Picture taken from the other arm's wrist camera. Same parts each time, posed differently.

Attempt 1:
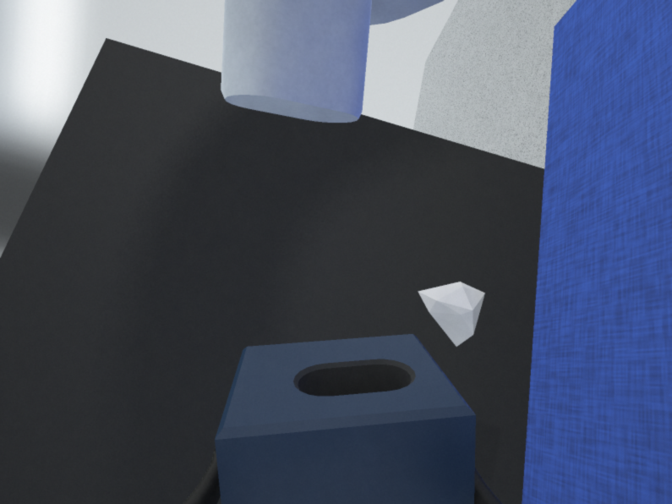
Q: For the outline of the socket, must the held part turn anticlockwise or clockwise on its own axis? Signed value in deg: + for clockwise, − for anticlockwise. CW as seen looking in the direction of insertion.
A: 28
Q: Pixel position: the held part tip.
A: (295, 110)
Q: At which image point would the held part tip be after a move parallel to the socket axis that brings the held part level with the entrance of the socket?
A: (312, 408)
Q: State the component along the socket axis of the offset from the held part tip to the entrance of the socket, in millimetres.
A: 60 mm

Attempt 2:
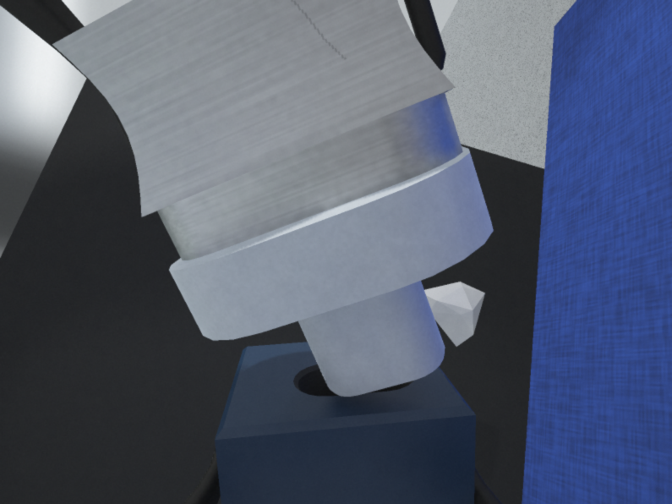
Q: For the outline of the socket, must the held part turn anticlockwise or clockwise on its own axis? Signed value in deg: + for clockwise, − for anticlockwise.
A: -14
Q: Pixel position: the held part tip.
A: (386, 368)
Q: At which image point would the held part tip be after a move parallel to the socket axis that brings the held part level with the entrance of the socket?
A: (386, 393)
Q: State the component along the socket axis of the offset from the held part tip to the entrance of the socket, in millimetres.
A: 6 mm
